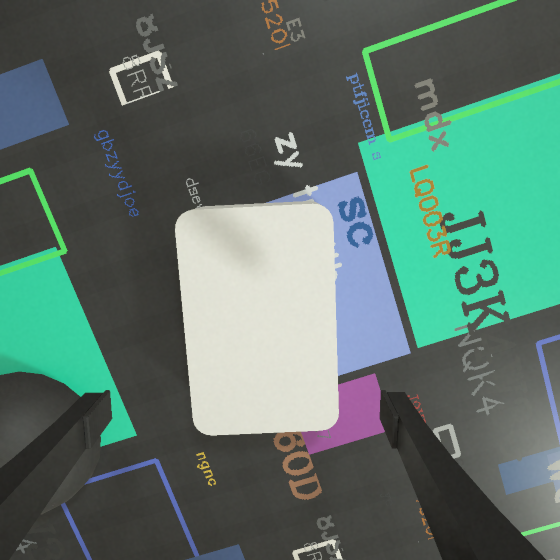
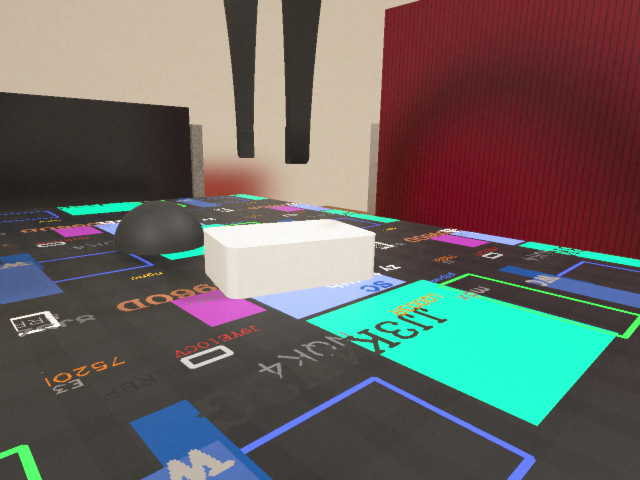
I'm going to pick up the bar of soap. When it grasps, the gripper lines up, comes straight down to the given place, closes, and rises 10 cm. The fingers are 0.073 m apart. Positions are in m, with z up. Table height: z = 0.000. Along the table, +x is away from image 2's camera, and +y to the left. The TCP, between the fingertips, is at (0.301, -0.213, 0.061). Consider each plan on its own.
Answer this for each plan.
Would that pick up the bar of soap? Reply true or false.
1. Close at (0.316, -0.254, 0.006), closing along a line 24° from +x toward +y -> true
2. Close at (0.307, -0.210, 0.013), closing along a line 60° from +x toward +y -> false
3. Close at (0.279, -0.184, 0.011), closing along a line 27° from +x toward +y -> false
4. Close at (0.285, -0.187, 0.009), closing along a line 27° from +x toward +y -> false
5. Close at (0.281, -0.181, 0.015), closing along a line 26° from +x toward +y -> false
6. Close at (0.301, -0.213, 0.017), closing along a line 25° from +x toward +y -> true
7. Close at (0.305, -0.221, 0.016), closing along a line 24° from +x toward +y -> true
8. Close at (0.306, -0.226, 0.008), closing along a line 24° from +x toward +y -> true
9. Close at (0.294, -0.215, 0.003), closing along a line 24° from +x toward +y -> true
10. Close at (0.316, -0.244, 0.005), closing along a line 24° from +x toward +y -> true
